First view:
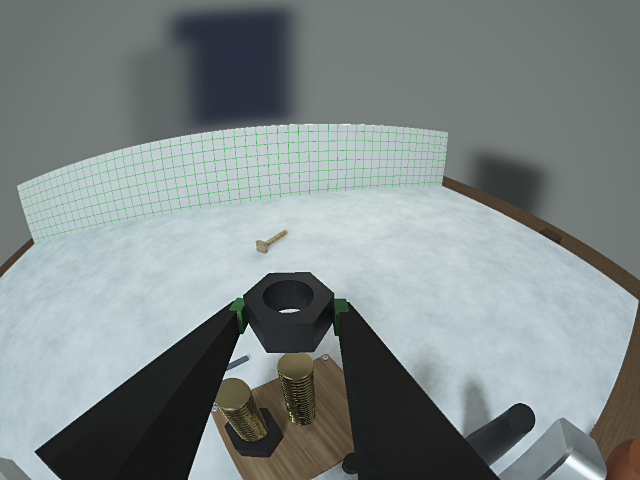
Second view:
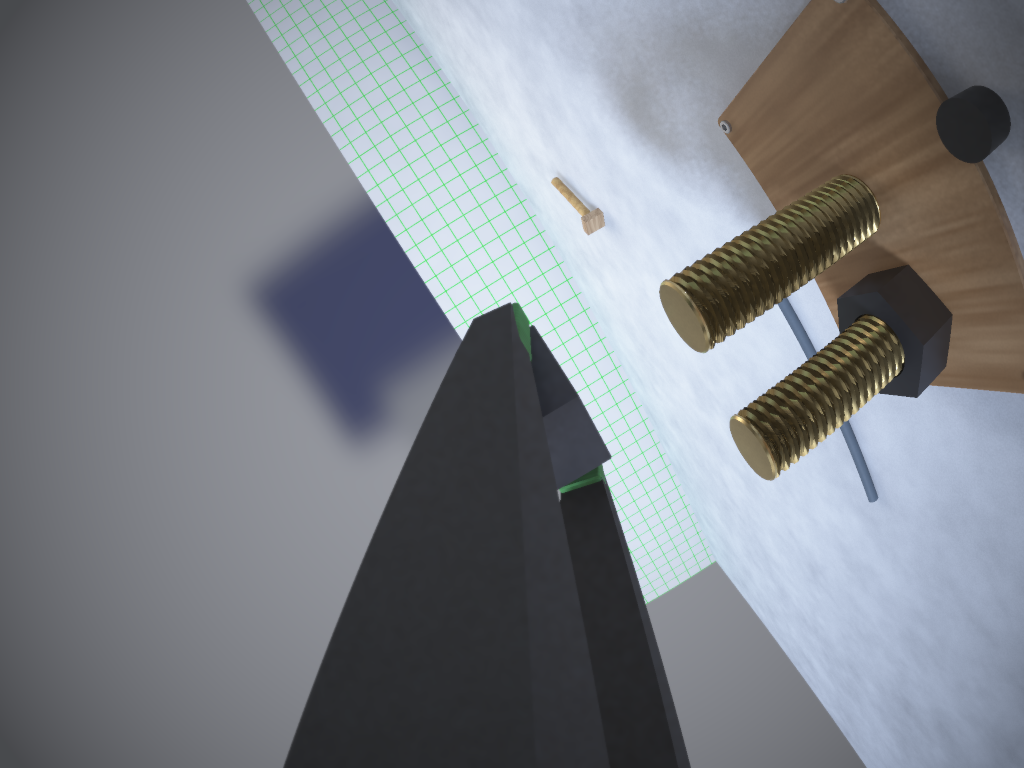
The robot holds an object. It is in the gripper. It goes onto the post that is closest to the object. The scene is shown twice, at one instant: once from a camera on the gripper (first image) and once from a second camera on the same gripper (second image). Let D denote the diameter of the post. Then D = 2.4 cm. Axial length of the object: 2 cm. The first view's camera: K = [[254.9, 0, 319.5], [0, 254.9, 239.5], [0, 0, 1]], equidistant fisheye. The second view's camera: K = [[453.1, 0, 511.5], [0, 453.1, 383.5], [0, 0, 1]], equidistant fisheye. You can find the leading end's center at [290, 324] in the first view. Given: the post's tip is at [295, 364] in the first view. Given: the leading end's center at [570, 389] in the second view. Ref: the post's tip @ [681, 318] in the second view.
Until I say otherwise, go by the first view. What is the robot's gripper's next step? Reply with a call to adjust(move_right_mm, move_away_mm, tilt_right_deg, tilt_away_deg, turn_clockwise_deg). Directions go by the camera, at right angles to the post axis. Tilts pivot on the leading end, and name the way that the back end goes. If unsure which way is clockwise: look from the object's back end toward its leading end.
adjust(0.0, 0.1, -1, 0, 0)
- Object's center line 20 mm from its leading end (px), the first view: [288, 295]
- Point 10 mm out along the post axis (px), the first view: [294, 354]
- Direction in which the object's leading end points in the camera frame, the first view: [-0.01, 0.89, 0.45]
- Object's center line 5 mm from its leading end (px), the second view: [554, 398]
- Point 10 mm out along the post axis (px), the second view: [653, 337]
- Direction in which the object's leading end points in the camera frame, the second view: [0.86, -0.51, -0.06]
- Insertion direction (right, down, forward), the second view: [0.85, -0.52, -0.06]
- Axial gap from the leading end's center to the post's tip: 37.0 mm
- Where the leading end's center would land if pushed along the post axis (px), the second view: [682, 319]
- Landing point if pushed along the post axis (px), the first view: [295, 364]
